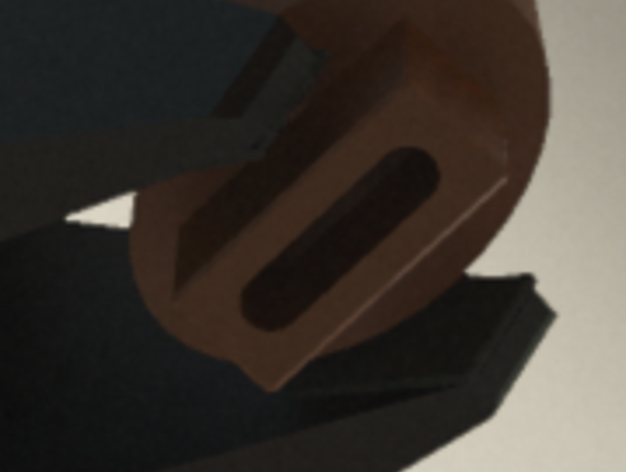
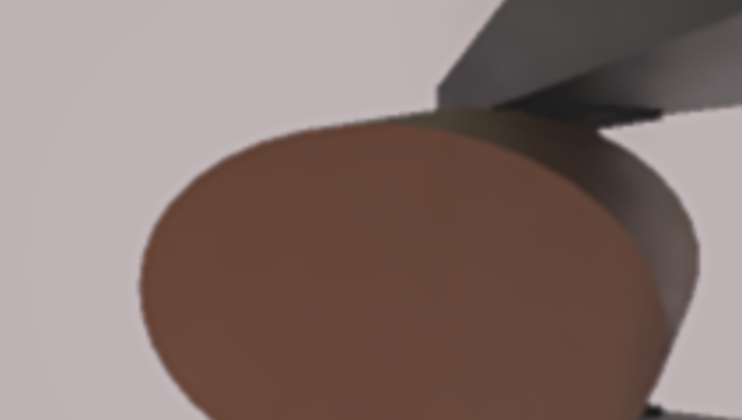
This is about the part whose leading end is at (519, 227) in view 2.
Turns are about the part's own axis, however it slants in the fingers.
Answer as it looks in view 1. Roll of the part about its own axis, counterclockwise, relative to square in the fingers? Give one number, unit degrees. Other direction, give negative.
6
